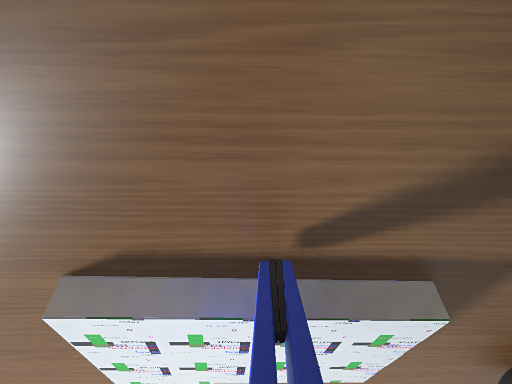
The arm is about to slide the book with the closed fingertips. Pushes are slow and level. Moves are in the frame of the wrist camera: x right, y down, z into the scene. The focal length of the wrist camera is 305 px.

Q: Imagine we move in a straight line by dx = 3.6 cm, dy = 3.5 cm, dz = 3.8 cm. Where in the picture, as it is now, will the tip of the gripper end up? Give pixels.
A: (334, 312)

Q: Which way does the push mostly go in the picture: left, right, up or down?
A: right

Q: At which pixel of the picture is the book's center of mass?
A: (247, 341)

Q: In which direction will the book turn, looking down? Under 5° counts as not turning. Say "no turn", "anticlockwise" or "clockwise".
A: clockwise

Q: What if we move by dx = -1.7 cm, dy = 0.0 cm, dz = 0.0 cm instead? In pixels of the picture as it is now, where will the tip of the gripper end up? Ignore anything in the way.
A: (235, 266)

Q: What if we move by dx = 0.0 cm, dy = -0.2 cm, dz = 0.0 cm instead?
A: (274, 262)

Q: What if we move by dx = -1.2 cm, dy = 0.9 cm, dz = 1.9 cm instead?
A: (248, 276)
